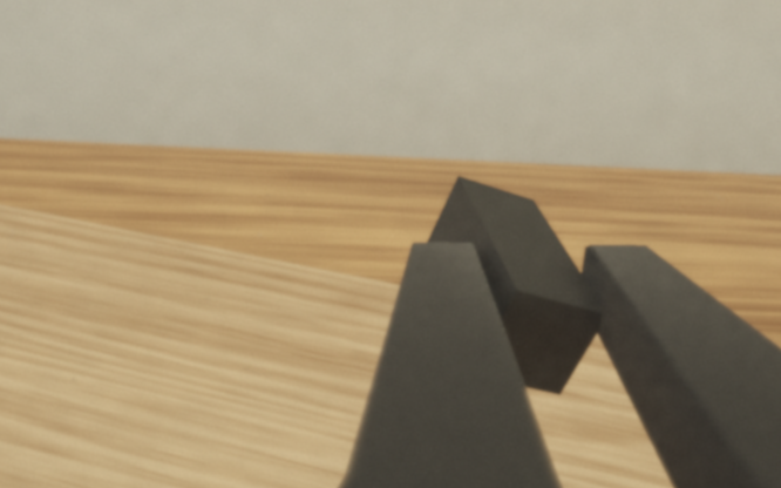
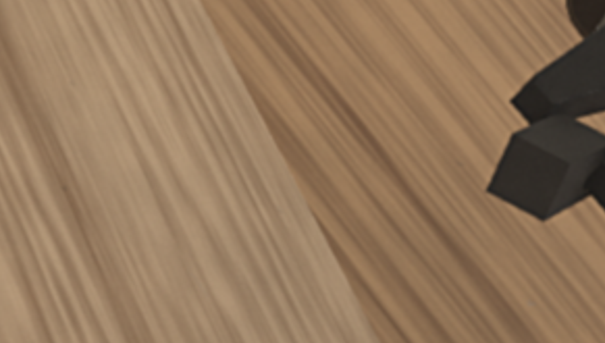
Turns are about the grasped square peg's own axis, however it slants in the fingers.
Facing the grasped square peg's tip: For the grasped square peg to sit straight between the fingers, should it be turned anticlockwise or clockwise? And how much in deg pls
Clockwise, 20 deg
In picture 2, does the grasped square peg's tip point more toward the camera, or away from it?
Toward
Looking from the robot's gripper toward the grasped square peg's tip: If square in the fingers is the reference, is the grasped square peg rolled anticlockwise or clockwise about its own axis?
Clockwise
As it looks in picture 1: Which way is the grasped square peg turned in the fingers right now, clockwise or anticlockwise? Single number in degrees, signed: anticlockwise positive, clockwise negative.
-20
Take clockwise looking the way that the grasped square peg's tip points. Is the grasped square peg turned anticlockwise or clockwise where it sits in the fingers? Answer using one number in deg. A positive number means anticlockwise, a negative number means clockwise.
-20
